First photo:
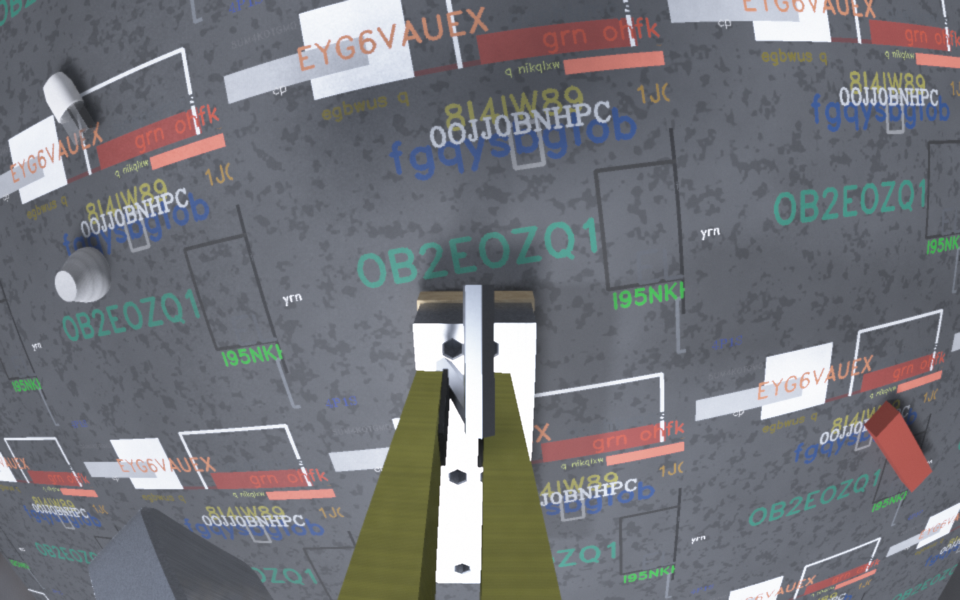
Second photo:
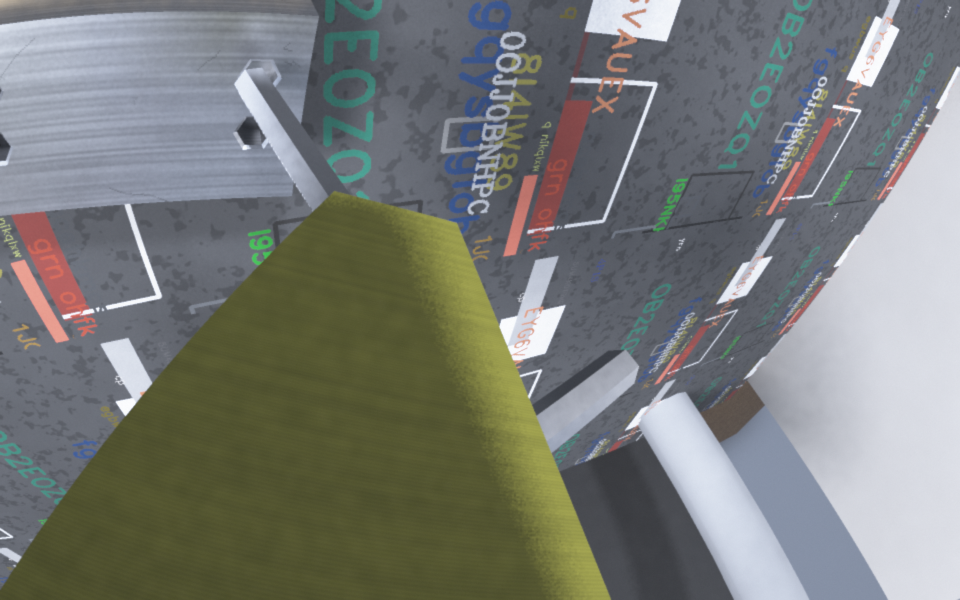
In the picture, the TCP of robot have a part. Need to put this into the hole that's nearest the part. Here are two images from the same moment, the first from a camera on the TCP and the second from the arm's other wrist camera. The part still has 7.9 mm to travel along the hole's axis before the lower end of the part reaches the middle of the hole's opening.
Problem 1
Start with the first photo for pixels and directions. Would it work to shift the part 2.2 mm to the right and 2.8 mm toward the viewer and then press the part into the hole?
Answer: Not yet. Tilt the part's back end 7° to the left and 20° away from the viewer, pivoting on its tip. Then make that move, and guide it straight in.
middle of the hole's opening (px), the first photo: (452, 349)
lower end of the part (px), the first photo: (443, 366)
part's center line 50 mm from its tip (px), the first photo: (463, 394)
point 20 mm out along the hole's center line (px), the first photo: (448, 376)
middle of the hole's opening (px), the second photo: (259, 77)
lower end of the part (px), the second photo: (250, 80)
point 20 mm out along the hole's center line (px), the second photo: (266, 124)
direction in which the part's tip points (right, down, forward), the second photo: [-0.59, -0.76, 0.27]
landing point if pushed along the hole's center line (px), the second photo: (248, 64)
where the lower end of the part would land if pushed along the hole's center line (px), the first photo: (445, 355)
